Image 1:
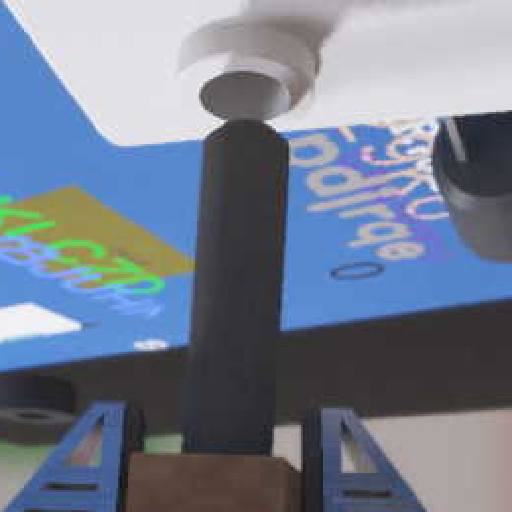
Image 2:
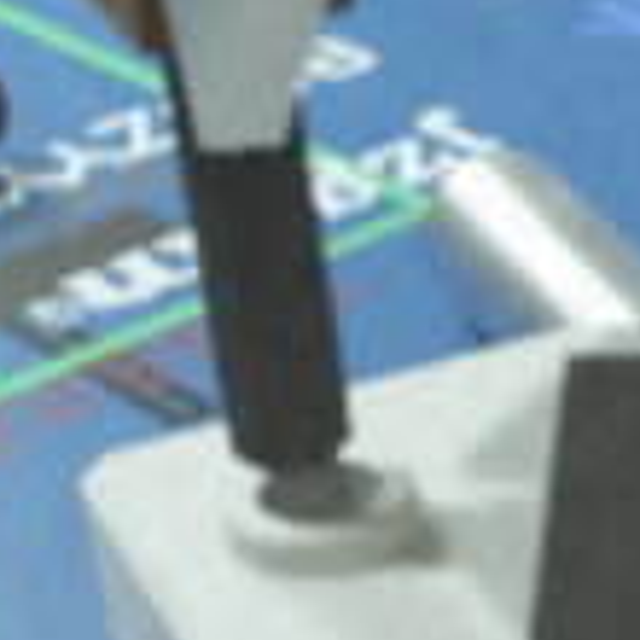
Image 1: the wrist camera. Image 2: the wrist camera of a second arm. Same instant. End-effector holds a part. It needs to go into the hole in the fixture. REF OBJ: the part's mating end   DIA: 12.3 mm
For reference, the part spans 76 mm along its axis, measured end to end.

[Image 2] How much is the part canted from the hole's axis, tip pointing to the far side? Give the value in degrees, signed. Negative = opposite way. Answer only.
-2
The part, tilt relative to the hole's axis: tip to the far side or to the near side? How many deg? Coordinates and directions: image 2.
near side, 2°
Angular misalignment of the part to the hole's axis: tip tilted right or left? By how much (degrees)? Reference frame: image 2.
right, 1°
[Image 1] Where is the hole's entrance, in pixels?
(244, 98)
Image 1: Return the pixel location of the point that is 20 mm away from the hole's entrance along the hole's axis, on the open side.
(241, 237)
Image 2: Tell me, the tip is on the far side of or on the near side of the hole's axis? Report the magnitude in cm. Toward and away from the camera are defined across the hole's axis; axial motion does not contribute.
near side, 0.06 cm
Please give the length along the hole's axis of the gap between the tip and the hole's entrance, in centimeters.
0.43 cm
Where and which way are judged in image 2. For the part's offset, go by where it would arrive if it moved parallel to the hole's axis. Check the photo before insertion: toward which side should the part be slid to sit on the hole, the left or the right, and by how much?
The right, 1.7 mm
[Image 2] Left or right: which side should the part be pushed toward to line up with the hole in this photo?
right
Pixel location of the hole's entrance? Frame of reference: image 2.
(317, 489)
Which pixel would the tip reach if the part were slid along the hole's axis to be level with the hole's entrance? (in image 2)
(300, 494)
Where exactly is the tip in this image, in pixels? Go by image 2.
(294, 457)
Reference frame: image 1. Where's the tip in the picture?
(247, 134)
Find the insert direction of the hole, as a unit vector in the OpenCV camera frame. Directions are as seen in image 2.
[0.07, 0.86, 0.51]
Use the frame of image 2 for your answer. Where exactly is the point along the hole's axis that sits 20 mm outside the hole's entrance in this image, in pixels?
(289, 308)
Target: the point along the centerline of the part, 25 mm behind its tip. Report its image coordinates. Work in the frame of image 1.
(236, 308)
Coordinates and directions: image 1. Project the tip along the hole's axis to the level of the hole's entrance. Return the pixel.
(248, 106)
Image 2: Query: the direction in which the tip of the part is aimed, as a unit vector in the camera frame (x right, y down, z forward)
[0.09, 0.87, 0.48]
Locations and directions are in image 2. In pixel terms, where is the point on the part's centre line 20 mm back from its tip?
(263, 270)
